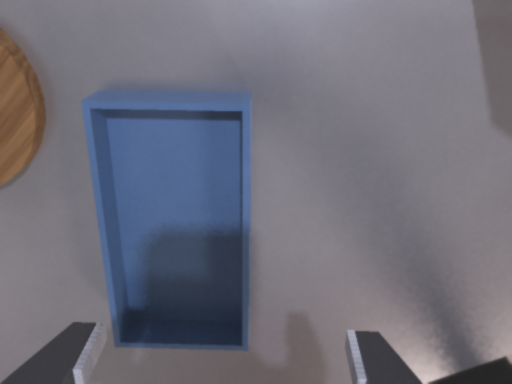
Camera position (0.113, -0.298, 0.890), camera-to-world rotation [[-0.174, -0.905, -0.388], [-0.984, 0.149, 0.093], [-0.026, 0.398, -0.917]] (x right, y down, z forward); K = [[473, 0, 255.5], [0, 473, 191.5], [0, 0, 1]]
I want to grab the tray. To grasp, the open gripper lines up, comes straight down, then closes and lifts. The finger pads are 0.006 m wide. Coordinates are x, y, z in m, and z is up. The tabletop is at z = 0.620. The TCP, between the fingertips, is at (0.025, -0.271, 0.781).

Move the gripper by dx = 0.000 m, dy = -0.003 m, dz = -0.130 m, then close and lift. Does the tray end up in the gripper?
No.

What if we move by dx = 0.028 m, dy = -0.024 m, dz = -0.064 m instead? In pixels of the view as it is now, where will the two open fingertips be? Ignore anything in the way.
(196, 154) and (376, 158)

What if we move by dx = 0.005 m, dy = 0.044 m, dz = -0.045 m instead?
(29, 254) and (210, 259)

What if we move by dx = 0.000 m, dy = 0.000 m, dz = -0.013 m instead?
(119, 302) and (339, 309)

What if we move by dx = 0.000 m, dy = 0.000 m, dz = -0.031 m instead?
(134, 271) and (332, 277)

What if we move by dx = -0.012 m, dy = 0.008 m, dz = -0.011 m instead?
(106, 340) and (320, 346)
